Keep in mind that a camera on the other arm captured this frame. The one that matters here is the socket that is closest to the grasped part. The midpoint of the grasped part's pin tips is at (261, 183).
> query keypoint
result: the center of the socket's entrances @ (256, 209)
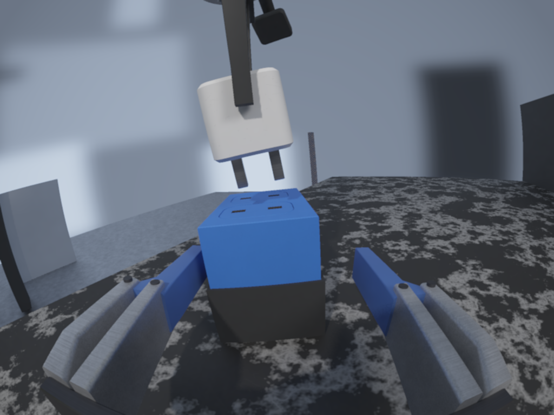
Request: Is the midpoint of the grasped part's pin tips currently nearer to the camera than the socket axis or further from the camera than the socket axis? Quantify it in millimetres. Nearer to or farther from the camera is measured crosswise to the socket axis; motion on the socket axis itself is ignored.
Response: Hard to tell from this view: probably between 7.0 mm nearer and 5.0 mm further. I'd look again from closer, or from another side.
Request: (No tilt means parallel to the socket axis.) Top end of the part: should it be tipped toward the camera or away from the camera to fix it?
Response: away
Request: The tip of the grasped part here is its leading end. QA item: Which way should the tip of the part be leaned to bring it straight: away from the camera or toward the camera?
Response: The tip should be leaned 8° toward the camera.
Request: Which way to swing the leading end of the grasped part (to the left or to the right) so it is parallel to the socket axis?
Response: left
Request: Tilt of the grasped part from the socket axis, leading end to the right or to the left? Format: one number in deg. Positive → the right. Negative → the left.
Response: 7
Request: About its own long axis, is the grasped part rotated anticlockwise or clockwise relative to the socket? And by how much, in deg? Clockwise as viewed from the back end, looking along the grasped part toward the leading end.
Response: anticlockwise, 1°
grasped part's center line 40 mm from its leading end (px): (246, 117)
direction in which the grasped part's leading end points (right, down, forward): [0.20, 0.91, 0.37]
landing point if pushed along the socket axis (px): (264, 208)
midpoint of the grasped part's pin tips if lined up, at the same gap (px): (253, 184)
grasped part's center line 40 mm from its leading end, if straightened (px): (254, 116)
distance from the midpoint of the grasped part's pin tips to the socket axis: 4.8 mm
